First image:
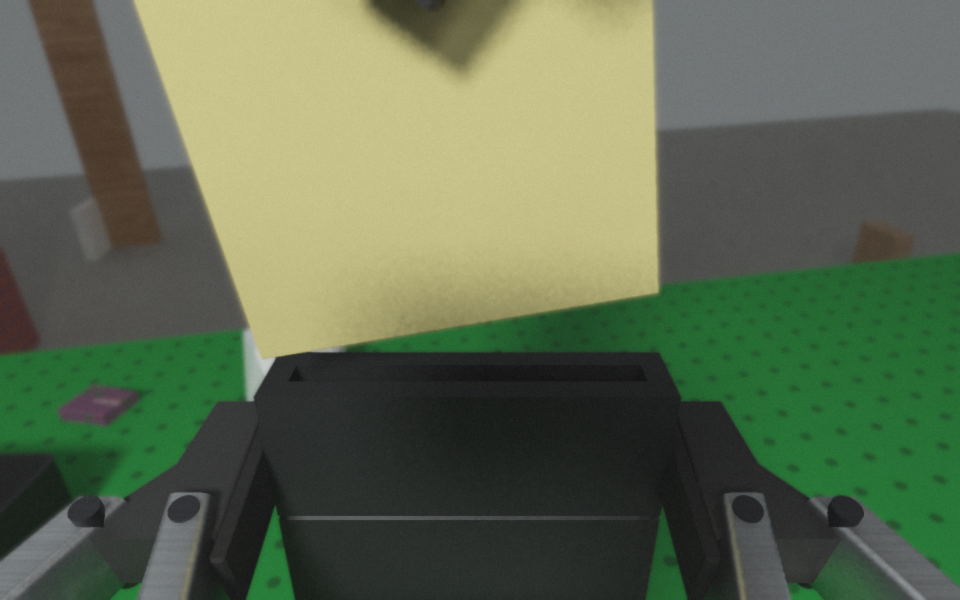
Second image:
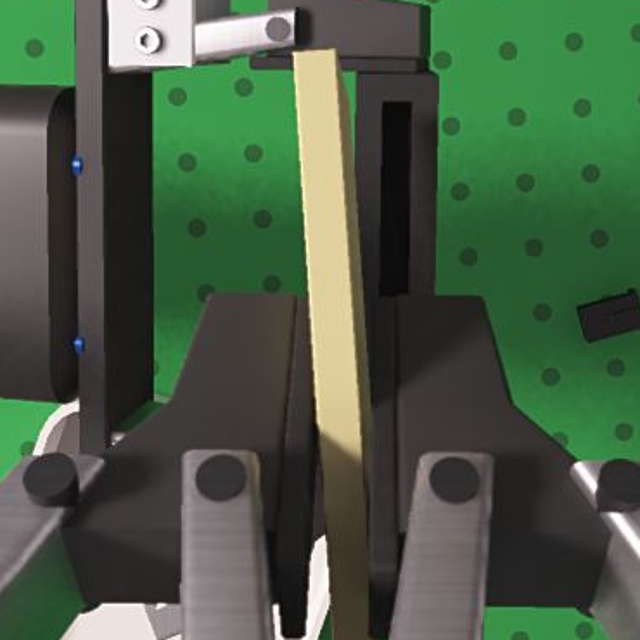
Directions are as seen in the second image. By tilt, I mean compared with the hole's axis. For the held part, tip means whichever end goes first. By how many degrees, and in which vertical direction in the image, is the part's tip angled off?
8° down
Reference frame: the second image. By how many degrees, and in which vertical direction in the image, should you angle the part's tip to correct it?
8° up
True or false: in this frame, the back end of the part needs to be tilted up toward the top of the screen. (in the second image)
False
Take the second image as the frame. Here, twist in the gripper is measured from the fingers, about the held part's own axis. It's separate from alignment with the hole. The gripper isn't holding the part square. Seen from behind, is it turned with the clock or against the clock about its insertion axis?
It's turned against the clock.
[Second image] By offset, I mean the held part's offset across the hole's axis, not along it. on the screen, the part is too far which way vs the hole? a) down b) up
b
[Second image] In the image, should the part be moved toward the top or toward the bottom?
Bottom
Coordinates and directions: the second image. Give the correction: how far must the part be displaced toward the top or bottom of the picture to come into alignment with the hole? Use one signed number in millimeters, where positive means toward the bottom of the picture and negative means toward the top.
+1.0 mm
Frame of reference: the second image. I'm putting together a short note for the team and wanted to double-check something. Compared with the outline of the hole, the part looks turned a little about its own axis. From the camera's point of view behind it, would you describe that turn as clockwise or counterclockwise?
Counterclockwise
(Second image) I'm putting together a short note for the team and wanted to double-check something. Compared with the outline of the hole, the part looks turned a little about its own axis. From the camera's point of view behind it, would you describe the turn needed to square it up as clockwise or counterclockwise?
Clockwise
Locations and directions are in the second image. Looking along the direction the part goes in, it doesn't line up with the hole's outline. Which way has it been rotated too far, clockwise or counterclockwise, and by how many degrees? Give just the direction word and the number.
counterclockwise 5
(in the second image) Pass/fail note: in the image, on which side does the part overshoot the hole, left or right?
Left
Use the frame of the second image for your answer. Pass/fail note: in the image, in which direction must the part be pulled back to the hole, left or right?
Right
